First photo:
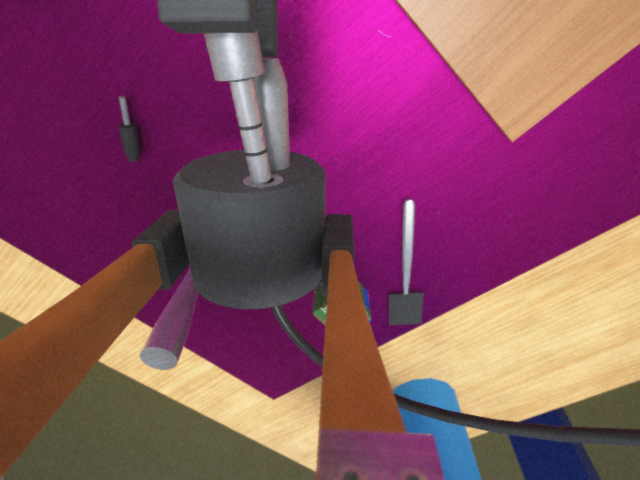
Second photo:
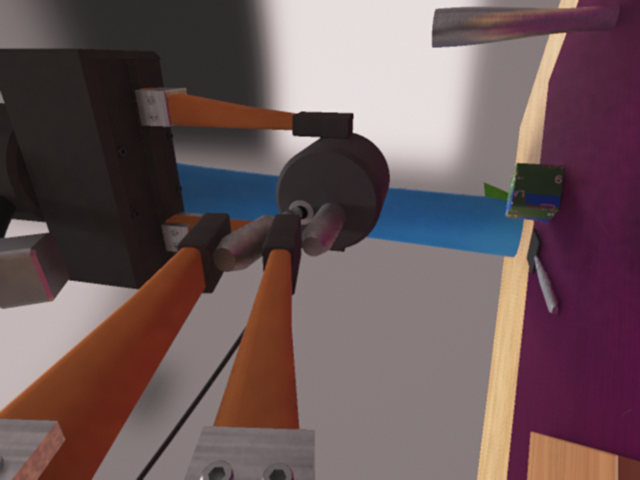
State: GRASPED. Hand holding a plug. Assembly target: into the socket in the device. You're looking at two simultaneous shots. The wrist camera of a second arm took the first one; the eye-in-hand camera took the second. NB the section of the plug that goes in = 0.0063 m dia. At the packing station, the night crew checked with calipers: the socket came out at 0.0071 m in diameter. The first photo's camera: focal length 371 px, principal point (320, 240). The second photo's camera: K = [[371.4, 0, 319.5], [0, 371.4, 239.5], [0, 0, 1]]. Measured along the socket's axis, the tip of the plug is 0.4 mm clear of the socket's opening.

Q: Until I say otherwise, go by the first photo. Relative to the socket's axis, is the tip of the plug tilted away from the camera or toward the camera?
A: Away
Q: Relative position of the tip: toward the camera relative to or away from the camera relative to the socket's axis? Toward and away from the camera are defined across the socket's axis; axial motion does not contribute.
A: Toward
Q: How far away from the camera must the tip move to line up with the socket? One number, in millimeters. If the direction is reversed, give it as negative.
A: 1.9
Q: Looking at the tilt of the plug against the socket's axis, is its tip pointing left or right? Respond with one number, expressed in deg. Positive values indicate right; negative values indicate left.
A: 7
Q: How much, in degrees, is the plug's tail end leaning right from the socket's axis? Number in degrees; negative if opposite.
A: -7
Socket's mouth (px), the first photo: (263, 180)
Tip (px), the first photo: (262, 180)
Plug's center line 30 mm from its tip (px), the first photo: (240, 75)
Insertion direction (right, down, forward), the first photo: [0.00, 0.88, 0.48]
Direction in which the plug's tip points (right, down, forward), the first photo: [0.11, 0.84, 0.53]
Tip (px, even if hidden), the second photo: (296, 212)
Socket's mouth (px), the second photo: (301, 212)
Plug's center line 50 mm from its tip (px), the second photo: (244, 246)
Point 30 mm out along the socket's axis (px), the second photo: (278, 238)
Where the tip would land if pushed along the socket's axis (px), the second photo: (297, 212)
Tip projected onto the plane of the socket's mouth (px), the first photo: (262, 182)
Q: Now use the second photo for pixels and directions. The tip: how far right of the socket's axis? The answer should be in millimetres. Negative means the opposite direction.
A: -2.0
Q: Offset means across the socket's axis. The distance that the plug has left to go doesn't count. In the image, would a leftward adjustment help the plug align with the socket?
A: No
